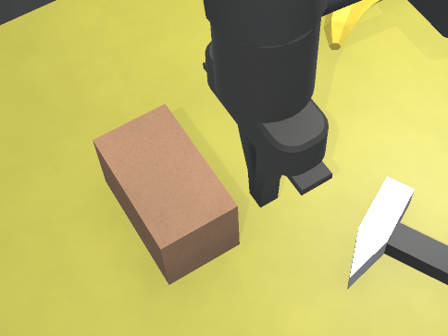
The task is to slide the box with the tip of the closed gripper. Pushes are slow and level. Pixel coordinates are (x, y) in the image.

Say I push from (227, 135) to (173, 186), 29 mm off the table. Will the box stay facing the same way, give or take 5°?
Yes
